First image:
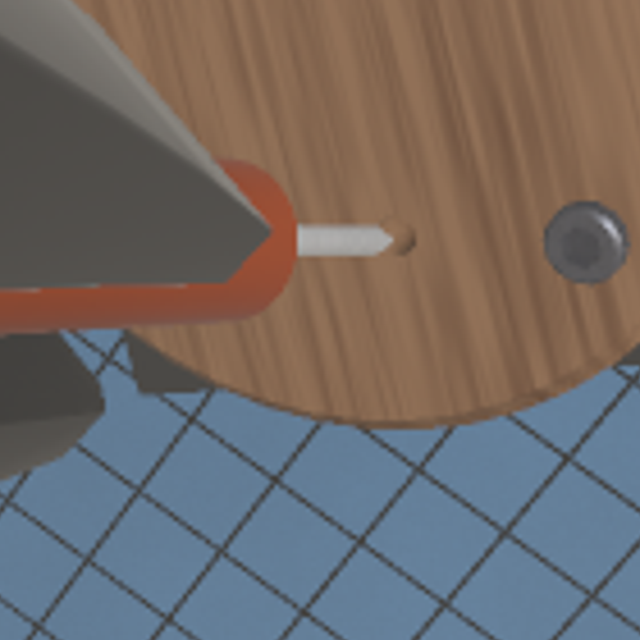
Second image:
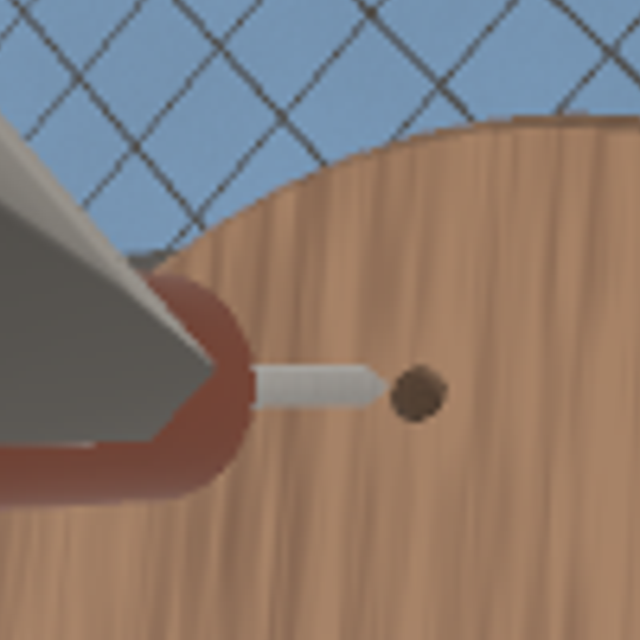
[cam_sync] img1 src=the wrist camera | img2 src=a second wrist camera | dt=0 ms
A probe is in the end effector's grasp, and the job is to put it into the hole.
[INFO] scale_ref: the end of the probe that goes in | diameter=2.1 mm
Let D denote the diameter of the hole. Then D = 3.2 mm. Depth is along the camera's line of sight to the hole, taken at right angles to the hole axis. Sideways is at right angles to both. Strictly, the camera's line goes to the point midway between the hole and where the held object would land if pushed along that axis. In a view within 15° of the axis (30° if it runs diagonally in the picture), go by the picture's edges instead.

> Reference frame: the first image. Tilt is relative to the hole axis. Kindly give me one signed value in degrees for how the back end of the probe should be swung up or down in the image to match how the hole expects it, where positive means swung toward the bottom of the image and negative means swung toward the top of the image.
+16°

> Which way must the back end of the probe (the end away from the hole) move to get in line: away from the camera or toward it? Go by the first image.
Away from the camera

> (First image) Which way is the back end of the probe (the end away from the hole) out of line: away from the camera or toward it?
Toward it

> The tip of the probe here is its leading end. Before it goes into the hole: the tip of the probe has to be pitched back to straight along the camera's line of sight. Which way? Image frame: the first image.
Toward the lens

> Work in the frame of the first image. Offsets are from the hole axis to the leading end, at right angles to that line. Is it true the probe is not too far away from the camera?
Yes

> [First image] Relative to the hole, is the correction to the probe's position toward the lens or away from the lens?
Away from the lens
